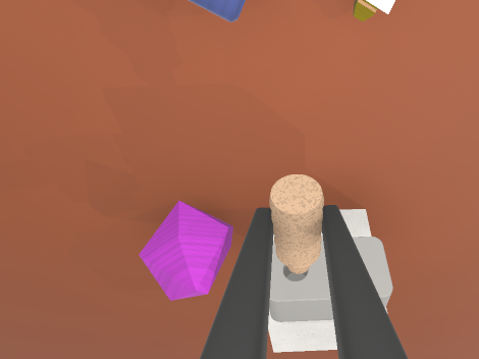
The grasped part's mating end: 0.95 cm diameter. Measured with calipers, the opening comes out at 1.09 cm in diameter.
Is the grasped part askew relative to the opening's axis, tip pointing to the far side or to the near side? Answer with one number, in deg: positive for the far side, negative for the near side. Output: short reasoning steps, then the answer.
Tip at x=298, y=263
30 mm back along its center line: x=297, y=220
If it were straight, that would be at x=297, y=217
The difference has a component of 2.6 px to the near side
At about 2.37 px/mm, that's 2.6 / 2.37 = 1.1 mm
Its rear end leans asin(1.1 / 30) = 2° that way, so its tip points to the far side
=> +2
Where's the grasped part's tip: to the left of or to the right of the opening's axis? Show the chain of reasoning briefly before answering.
Tip at x=298, y=263, opening at x=295, y=269
Gap along the axis ≈ 11.4 mm
Pushed straight in, it lands at x=299, y=277
Its miss has a component of 3.4 px right
Scale that way ≈ 2.32 px/mm
Offset = 3.4 / 2.32 = 1.5 mm
=> Right
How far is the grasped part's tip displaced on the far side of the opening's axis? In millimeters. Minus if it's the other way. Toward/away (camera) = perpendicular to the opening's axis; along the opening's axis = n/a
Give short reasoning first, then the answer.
Tip at x=298, y=263, opening at x=295, y=269
Gap along the axis ≈ 11.4 mm
Pushed straight in, it lands at x=299, y=277
Its miss has a component of 8.1 px to the near side
Scale that way ≈ 2.09 px/mm
Offset = 8.1 / 2.09 = 3.9 mm
=> -3.9
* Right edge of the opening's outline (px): x=307, y=268
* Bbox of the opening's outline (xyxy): [283, 258, 307, 280]
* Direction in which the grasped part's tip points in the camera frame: [0.01, 0.64, 0.77]
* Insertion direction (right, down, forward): [0.01, 0.66, 0.75]
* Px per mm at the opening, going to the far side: 2.1
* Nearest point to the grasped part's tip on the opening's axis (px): x=294, y=255
